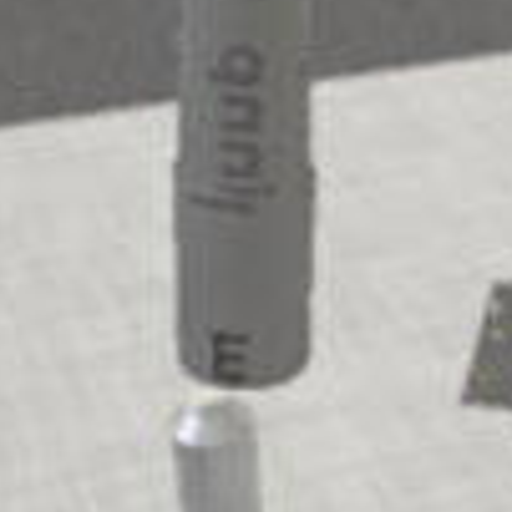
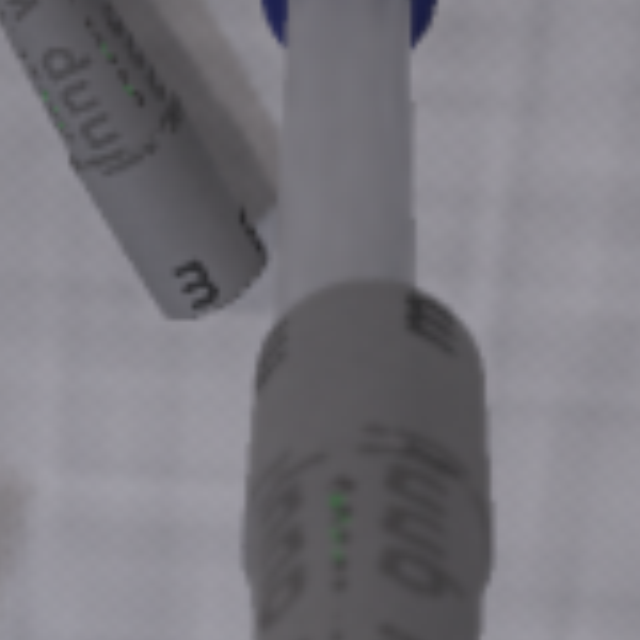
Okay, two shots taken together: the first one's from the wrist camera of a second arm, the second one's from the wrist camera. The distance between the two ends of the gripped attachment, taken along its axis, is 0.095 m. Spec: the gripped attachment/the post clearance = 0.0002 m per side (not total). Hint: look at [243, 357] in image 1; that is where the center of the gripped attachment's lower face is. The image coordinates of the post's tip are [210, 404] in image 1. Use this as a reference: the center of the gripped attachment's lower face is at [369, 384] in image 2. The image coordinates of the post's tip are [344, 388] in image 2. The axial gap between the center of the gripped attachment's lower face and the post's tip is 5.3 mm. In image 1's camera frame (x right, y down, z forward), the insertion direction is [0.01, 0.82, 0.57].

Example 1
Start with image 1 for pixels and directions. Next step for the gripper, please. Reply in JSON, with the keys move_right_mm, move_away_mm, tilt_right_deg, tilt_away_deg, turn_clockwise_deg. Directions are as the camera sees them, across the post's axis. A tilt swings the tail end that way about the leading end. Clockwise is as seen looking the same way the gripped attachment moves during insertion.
{"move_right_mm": -3.6, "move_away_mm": 0.4, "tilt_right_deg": -4, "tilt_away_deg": -2, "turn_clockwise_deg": 0}
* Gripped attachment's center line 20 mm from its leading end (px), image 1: [244, 162]
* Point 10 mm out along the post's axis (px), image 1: [201, 316]
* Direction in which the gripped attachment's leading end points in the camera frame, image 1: [-0.06, 0.84, 0.54]
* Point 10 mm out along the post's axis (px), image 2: [343, 481]
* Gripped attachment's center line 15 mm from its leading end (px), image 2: [368, 511]
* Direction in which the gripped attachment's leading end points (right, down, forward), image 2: [0.01, -0.59, 0.81]
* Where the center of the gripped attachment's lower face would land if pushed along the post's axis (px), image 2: [369, 337]
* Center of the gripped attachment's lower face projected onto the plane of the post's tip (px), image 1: [247, 403]
